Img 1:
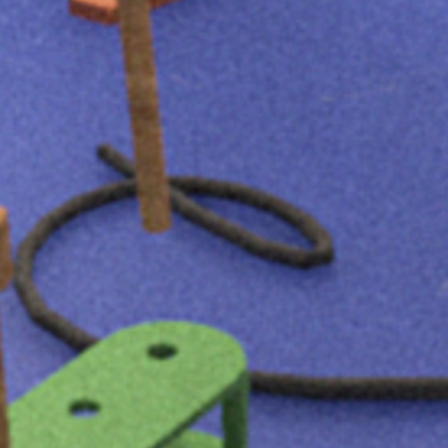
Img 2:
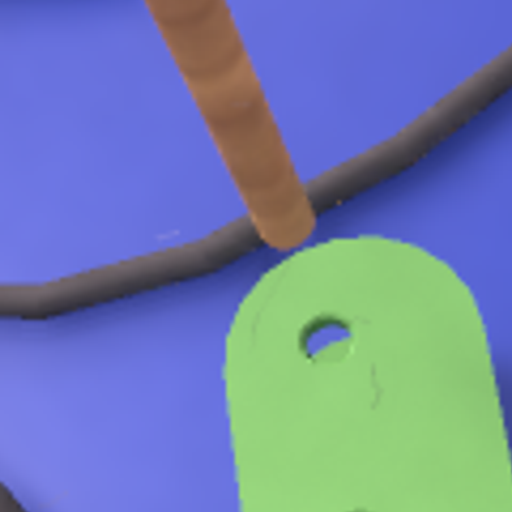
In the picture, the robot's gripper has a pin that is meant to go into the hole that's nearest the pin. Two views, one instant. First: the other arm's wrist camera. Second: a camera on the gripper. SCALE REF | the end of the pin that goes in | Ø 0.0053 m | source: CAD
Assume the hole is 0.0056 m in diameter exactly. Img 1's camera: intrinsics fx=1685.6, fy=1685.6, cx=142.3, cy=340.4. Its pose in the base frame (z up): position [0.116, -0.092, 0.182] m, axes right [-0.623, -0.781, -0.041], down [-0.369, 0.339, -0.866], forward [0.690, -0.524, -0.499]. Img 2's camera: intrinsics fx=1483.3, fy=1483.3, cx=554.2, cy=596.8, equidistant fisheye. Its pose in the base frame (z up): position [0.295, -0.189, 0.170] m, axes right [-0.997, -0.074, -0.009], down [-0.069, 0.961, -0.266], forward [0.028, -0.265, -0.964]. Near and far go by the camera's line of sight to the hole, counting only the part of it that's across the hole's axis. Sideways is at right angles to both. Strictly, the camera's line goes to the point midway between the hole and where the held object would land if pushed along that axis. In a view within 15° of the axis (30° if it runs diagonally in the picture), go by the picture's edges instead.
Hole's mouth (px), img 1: (161, 351)
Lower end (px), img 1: (156, 226)
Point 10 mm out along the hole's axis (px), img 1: (159, 303)
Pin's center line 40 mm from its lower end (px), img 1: (133, 9)
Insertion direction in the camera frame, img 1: [0.04, 0.87, 0.50]
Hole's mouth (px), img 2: (327, 339)
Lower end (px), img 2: (287, 223)
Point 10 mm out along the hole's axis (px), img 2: (312, 298)
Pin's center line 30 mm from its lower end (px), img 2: (207, 48)
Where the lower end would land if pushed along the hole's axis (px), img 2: (327, 339)
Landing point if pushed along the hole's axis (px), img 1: (161, 350)

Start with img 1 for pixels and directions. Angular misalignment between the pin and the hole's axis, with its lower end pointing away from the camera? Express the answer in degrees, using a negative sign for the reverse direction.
0.8

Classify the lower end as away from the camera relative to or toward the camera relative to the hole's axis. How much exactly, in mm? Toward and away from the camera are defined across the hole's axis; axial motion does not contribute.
0.0 mm

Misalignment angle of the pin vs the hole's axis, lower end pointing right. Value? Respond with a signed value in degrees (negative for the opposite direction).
3.5

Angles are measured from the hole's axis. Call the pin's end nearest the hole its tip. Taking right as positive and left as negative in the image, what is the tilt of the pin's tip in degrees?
3.5°
